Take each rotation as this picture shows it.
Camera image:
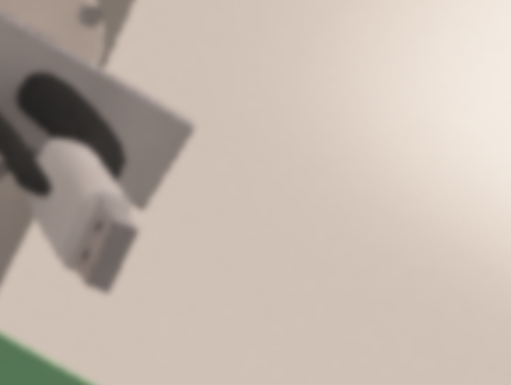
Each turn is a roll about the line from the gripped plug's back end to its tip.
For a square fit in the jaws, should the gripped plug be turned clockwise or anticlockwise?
clockwise
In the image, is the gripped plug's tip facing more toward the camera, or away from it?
toward
